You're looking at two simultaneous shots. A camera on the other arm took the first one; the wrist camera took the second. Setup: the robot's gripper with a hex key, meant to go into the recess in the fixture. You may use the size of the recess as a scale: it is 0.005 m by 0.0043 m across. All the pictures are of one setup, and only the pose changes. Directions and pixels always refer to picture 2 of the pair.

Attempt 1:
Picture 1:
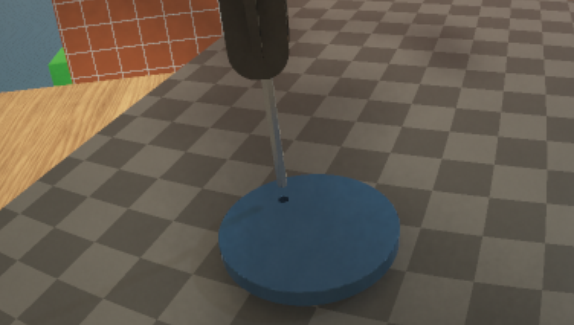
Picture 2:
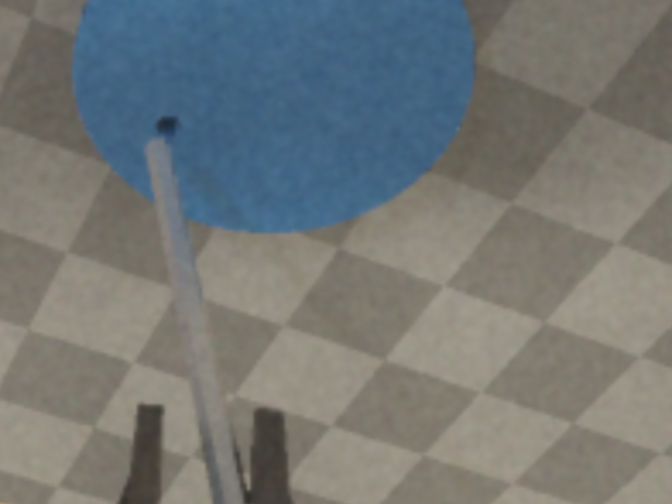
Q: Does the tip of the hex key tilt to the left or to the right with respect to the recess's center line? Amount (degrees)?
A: Left, 10.6°
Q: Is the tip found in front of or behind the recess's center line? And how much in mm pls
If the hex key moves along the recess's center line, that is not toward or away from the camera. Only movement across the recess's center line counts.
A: 0 mm
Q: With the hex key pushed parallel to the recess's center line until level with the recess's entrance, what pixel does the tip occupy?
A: [159, 124]

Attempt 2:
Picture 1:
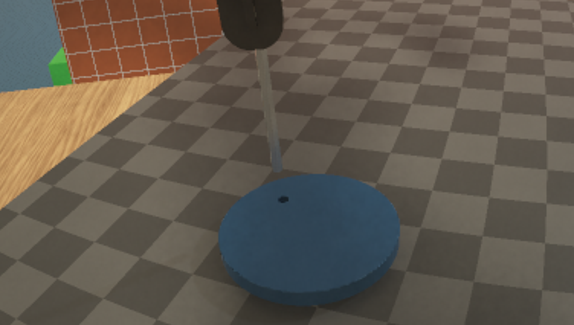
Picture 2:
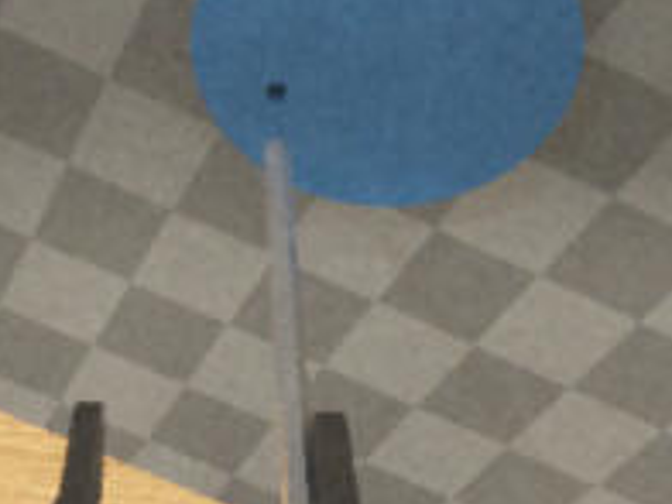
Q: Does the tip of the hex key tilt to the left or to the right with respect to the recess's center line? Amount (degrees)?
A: Left, 7.4°
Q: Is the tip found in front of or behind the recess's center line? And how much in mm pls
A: Behind, 1 mm
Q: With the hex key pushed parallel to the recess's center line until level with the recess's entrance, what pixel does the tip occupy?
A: [284, 96]
